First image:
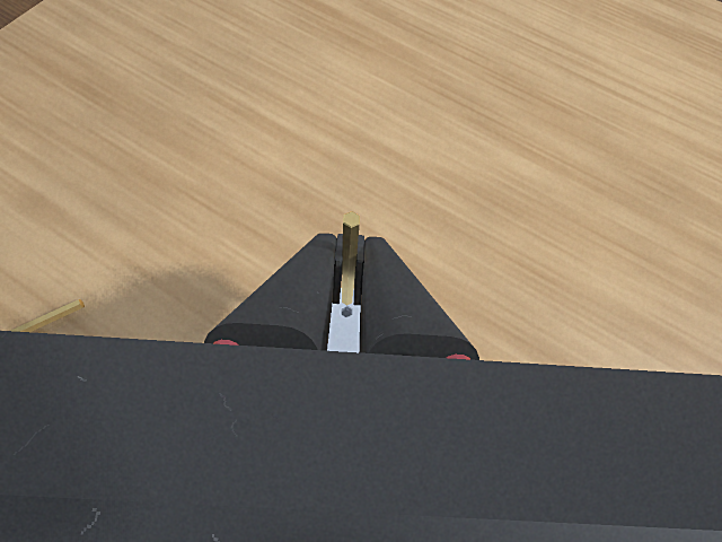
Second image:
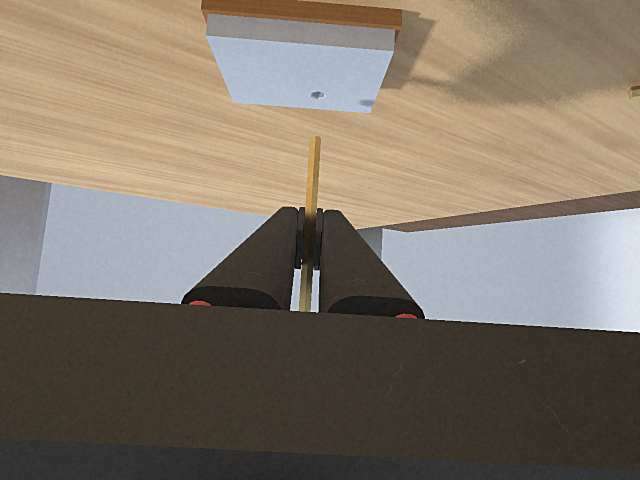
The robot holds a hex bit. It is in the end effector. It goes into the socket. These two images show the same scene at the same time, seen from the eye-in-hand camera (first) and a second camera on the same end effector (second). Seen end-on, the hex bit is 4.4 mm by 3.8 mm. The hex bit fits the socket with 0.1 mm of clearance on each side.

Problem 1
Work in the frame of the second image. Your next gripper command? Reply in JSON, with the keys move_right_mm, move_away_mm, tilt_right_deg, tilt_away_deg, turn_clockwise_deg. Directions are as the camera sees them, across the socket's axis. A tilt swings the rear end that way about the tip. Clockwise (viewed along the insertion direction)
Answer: {"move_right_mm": 0.0, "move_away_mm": 0.0, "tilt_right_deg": 0, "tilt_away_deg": 0, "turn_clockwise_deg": 0}
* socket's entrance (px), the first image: x=346, y=311
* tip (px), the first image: x=347, y=300
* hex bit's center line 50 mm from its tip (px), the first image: x=350, y=239
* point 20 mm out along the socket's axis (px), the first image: x=347, y=295
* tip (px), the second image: x=315, y=137
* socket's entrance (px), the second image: x=318, y=95
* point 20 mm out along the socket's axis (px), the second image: x=314, y=152
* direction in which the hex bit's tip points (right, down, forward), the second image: [0.06, -0.99, 0.11]
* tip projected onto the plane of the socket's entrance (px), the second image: x=318, y=95
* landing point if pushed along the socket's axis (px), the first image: x=346, y=311
